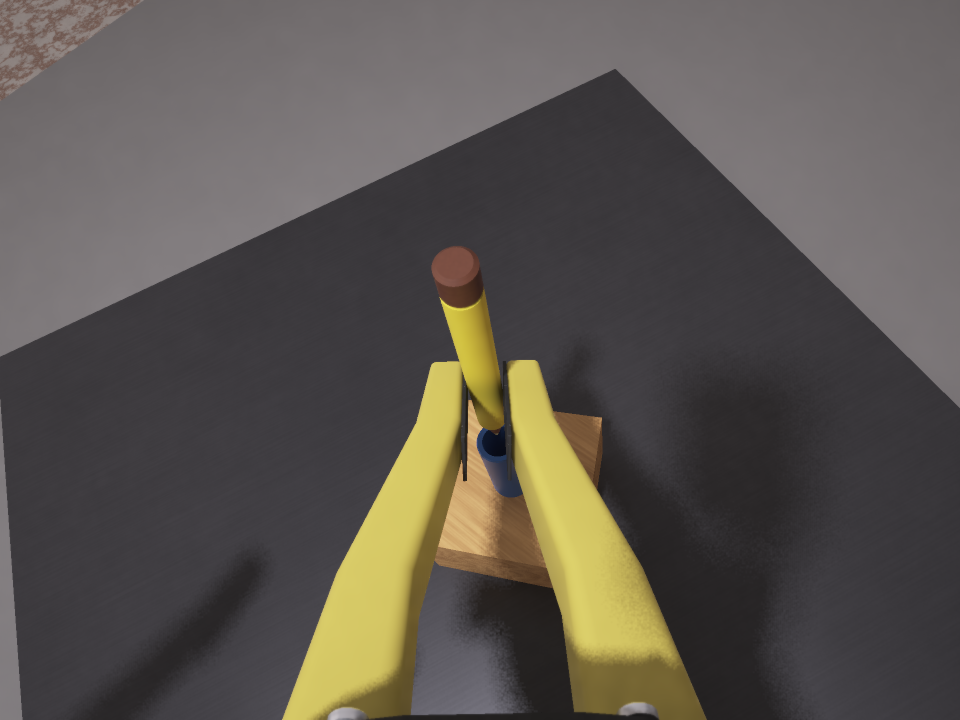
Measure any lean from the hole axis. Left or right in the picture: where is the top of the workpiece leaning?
Right
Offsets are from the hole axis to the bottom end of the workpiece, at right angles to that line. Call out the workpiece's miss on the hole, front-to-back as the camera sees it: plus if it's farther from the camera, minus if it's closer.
+1.2 mm
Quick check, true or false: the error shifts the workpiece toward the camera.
False
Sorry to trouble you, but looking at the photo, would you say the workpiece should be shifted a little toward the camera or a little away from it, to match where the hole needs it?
toward
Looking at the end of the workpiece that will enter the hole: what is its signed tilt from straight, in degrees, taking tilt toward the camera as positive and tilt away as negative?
-5°
